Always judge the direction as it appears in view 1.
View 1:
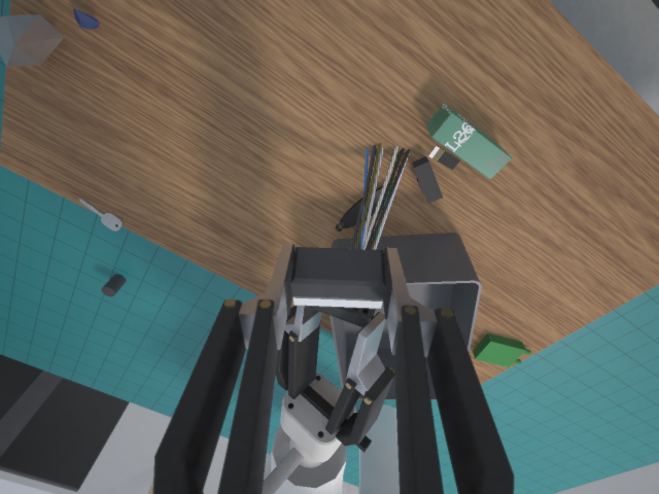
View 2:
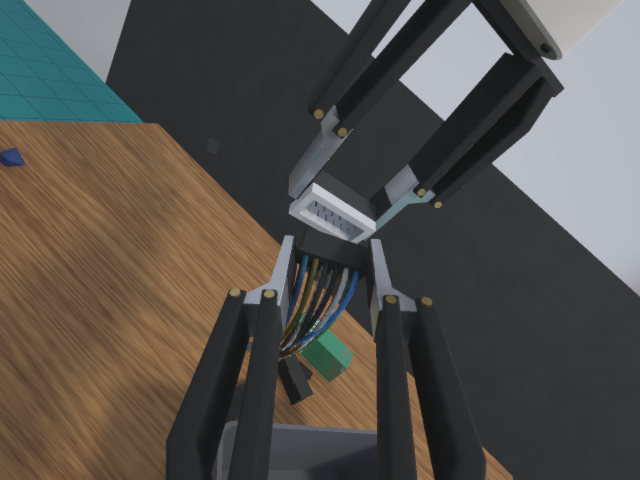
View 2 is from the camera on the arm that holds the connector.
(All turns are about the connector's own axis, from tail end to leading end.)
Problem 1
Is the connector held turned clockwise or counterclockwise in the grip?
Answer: counterclockwise
